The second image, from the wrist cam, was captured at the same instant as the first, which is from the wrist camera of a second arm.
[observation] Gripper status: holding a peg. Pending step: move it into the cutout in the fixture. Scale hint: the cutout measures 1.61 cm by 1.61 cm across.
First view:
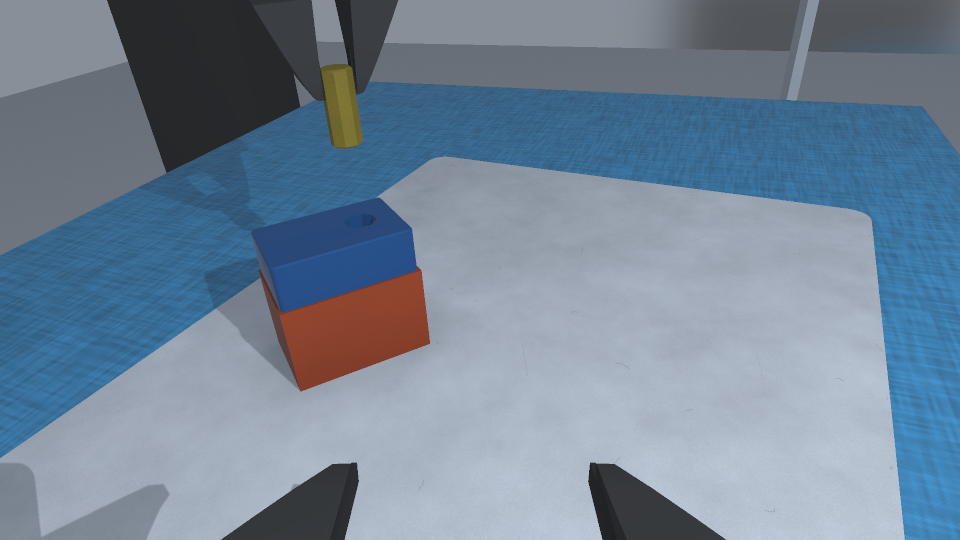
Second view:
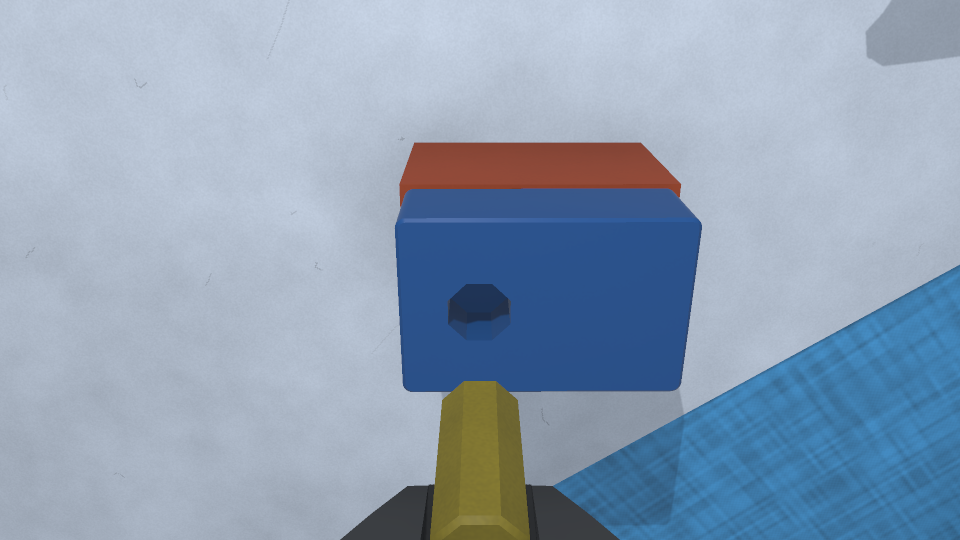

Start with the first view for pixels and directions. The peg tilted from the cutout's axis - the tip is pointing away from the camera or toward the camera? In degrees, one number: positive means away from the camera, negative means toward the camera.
0

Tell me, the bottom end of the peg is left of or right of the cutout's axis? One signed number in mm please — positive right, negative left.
0.1

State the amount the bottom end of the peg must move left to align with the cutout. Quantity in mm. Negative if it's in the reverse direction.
0.1
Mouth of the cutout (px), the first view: (360,220)
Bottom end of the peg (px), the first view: (347,144)
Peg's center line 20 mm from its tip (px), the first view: (340,104)
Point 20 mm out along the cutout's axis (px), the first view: (354,186)
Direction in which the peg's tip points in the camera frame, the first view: [0.05, 0.85, 0.52]
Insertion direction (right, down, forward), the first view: [0.06, 0.85, 0.53]
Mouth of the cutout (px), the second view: (479,312)
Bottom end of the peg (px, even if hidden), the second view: (479,410)
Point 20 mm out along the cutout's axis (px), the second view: (479,352)
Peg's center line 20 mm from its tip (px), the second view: (479,478)
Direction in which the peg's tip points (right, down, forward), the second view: [0.00, -0.40, 0.92]
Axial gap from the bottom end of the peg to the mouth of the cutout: 43.3 mm
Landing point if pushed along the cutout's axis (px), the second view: (478,312)
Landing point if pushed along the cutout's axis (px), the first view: (360,220)

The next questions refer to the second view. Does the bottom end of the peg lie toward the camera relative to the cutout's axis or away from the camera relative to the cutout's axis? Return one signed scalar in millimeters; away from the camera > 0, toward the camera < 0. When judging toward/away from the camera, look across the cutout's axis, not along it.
-0.2

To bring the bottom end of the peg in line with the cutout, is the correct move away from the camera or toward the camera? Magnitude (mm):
0.2 mm away
